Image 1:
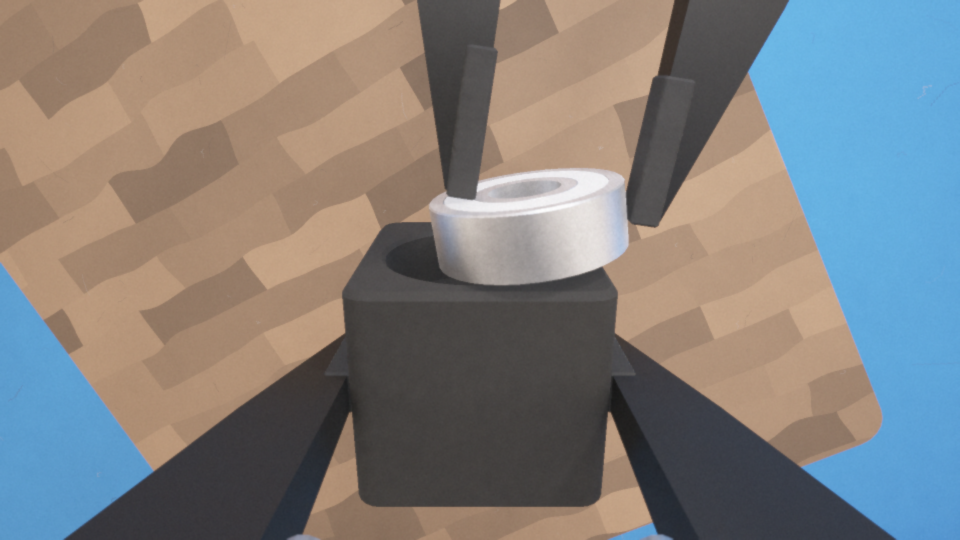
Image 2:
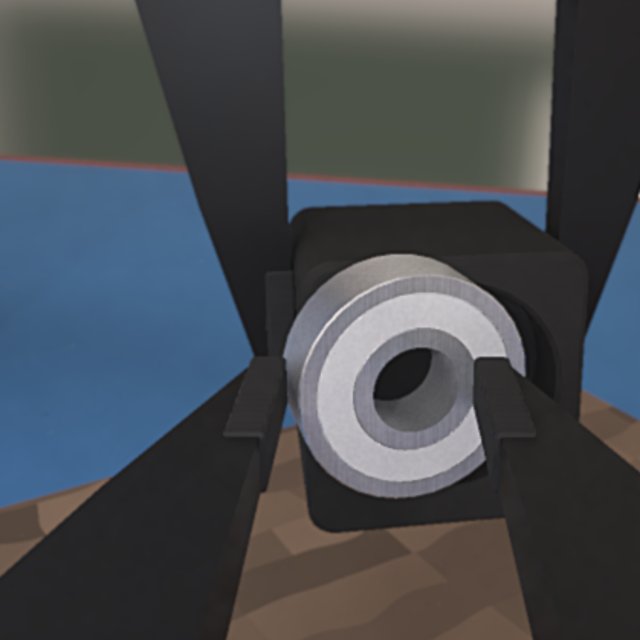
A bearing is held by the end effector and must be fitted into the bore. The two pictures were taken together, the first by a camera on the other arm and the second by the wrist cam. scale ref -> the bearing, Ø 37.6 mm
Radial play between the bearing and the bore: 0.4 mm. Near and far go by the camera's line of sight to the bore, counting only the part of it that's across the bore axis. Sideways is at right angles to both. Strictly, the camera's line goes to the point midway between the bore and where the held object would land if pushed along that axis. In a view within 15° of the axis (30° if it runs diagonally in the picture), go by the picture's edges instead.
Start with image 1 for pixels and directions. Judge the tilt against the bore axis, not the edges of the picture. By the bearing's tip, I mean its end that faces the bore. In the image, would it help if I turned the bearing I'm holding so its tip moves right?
No

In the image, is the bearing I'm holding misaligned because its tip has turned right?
Yes

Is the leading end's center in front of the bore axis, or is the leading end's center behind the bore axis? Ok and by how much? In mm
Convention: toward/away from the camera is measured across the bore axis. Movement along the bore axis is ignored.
in front, 6.9 mm

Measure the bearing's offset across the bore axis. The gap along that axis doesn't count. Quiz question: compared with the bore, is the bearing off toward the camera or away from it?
Toward it
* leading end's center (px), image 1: (532, 249)
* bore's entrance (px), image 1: (475, 252)
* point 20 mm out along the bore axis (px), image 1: (475, 158)
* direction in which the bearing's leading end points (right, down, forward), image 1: [0.15, 0.93, 0.32]
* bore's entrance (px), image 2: (453, 390)
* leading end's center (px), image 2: (392, 361)
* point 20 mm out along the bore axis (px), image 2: (482, 442)
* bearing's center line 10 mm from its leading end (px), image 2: (411, 384)
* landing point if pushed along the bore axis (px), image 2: (389, 355)
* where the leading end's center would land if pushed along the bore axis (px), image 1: (531, 263)
